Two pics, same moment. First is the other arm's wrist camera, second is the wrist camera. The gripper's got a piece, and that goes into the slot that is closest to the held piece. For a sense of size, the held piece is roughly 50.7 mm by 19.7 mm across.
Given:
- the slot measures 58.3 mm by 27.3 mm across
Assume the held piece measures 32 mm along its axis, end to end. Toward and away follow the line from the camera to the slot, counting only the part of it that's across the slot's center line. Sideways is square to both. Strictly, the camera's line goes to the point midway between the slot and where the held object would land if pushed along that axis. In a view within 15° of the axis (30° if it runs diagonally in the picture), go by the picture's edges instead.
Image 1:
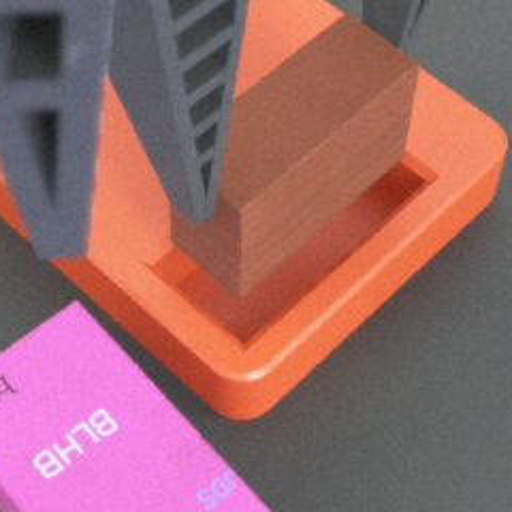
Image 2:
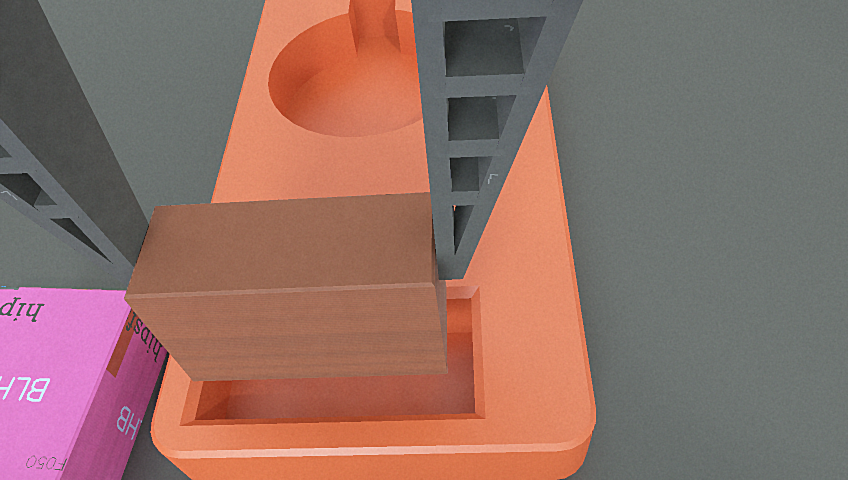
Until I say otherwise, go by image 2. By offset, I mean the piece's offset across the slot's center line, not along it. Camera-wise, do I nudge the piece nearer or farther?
nearer
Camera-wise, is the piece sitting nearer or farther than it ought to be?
farther
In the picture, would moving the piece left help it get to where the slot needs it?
No
